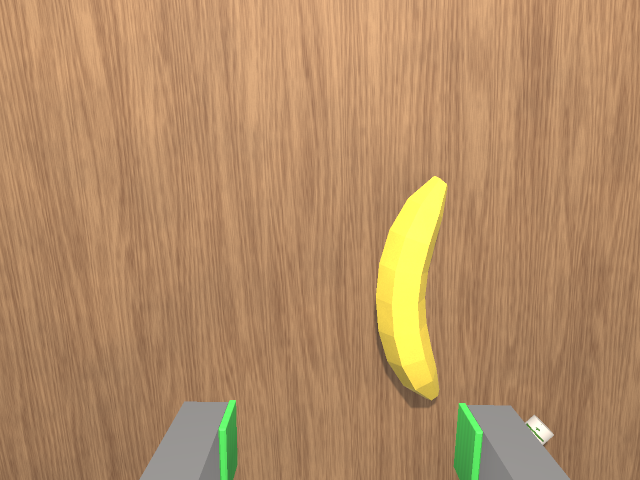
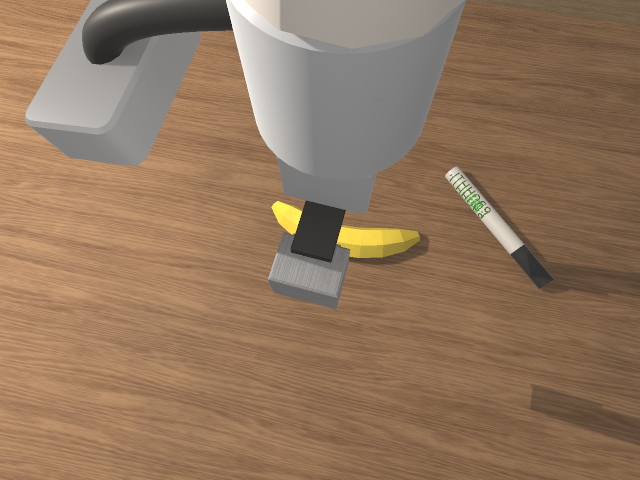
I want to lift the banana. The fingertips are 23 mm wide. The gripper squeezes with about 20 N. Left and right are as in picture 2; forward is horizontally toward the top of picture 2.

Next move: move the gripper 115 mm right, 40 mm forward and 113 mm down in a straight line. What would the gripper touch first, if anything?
Nothing
